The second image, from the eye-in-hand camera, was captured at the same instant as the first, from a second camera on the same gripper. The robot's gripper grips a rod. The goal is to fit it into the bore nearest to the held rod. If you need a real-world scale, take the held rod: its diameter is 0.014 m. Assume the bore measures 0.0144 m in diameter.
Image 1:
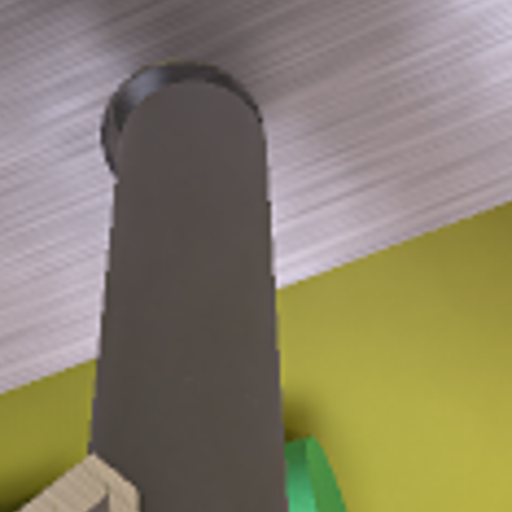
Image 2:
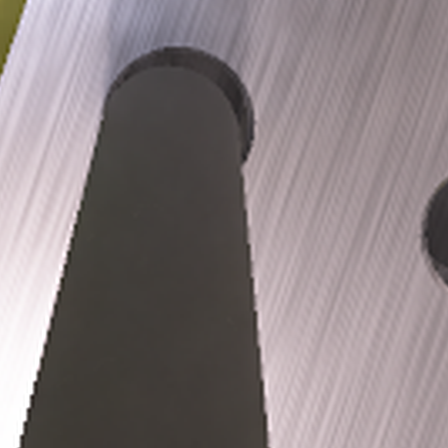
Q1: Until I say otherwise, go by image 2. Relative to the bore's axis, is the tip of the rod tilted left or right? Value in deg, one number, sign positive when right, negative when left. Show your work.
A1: Tip at [169, 131]
50 mm back along its center line: [149, 400]
If it were straight, that would be at [193, 419]
The difference has a component of 42.7 px left
At about 16.54 px/mm, that's 42.7 / 16.54 = 2.6 mm
Its back end leans asin(2.6 / 50) = 3° that way, so its tip points right
Answer: 3
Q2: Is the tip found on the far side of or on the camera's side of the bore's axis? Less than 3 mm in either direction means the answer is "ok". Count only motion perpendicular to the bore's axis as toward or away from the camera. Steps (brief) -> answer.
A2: Image 2: tip at [169, 131], bore at [178, 124]
Image 1: tip at [193, 142], bore at [182, 138]
Let g be the gap along the axis, d the offset away from image 2's camera, and s the offset to the right in image 2
s ≈ -0.9 mm
In image 2 it looks 0.6 mm out along the axis: 0.32 g + 0.95 d + 0.01 s = 0.6
In image 1 it looks 0.3 mm out along the axis: 0.39 g - 0.74 d - 0.54 s = 0.3
Solving: g = 0.5 mm, d = 0.5 mm
Answer: ok
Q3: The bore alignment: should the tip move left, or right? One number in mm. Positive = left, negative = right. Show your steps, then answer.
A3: Tip at [169, 131], bore at [178, 124]
Gap along the axis ≈ 0.5 mm
Pushed straight in, it lands at [169, 130]
Its miss has a component of 9.3 px left
Scale that way ≈ 9.83 px/mm
Offset = 9.3 / 9.83 = 0.9 mm
Answer: -0.9
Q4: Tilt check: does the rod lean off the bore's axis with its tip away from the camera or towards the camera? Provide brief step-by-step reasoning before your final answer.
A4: Tip at [169, 131]
50 mm back along its center line: [149, 400]
If it were straight, that would be at [193, 419]
The difference has a component of 22.4 px towards the camera
At about 16.87 px/mm, that's 22.4 / 16.87 = 1.3 mm
Its back end leans asin(1.3 / 50) = 1° that way, so its tip points away from the camera
Answer: away
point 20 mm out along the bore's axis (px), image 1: [173, 230]
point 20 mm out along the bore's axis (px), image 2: [186, 204]
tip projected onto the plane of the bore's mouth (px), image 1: [193, 140]
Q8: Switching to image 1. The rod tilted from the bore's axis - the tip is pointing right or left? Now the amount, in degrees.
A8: 1 degree left
